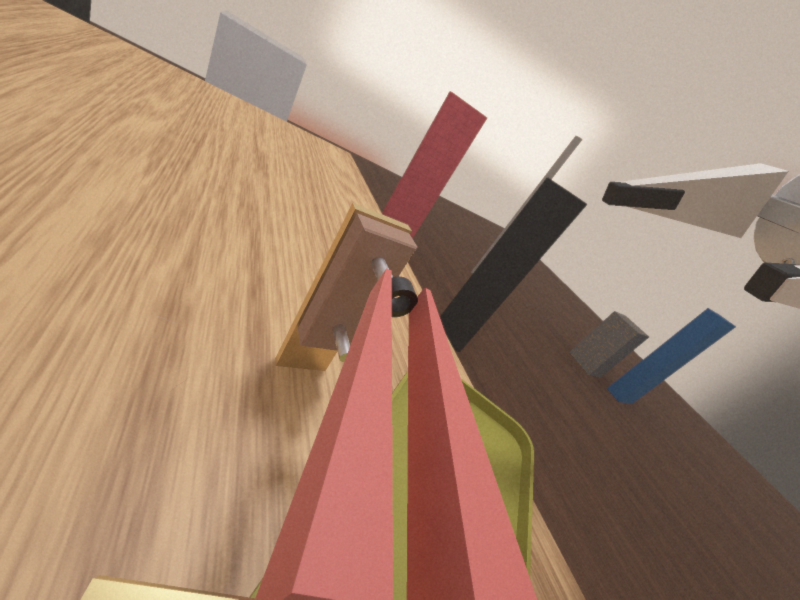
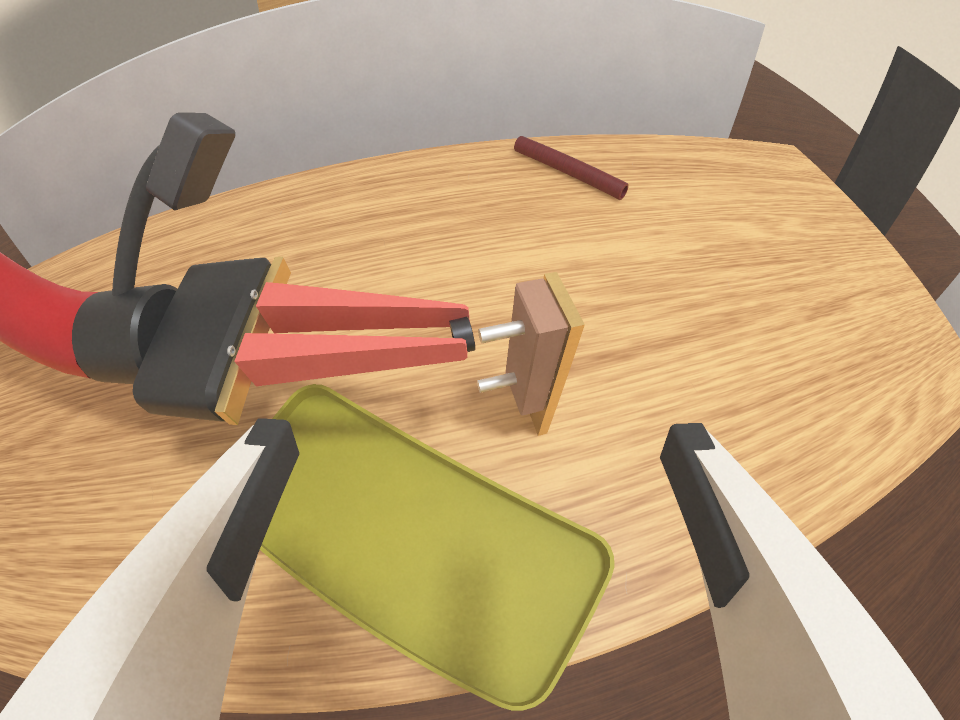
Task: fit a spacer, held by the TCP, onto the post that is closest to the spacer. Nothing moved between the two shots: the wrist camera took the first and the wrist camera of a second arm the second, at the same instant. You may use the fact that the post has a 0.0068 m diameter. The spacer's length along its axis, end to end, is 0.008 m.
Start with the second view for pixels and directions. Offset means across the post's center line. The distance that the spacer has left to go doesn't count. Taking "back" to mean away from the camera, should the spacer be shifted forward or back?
back
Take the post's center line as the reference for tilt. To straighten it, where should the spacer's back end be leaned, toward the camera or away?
It should be leaned toward the camera.
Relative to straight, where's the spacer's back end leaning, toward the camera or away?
It's leaning away from the camera.
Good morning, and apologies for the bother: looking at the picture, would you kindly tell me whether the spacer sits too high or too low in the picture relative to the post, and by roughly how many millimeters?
Too high, by 2 mm
